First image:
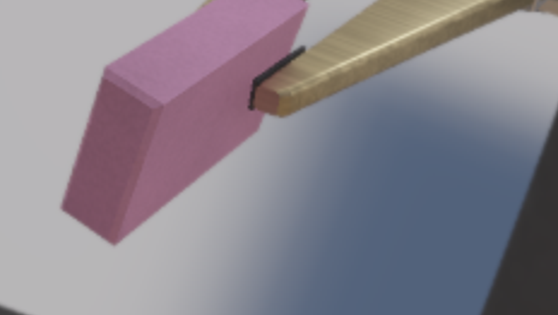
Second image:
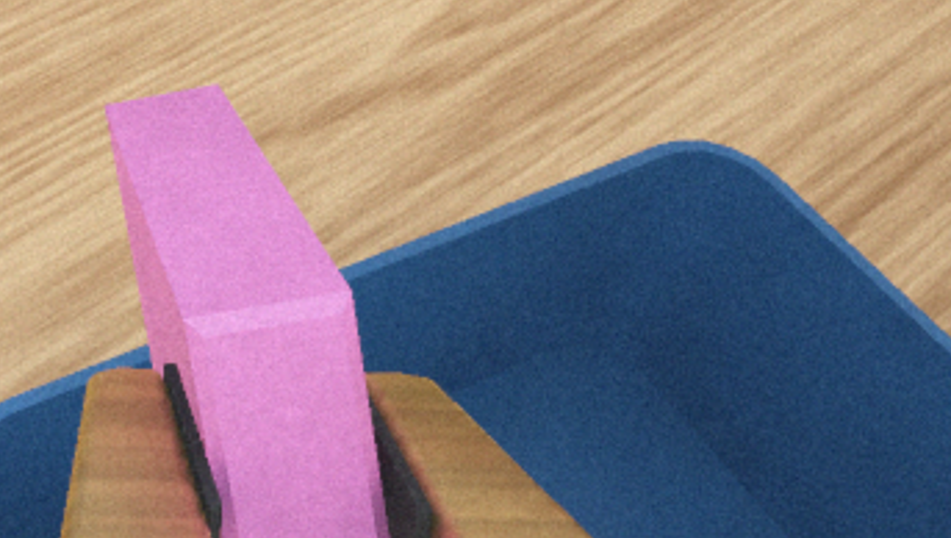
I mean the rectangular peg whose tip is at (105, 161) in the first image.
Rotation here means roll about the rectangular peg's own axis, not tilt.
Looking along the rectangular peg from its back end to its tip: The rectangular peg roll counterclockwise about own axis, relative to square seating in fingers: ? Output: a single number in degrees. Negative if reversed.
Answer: +12
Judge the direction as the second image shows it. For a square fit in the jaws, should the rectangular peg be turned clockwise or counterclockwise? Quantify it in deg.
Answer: Clockwise, 12°
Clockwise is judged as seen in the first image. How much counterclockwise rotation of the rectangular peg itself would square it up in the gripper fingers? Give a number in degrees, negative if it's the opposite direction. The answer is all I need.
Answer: +12
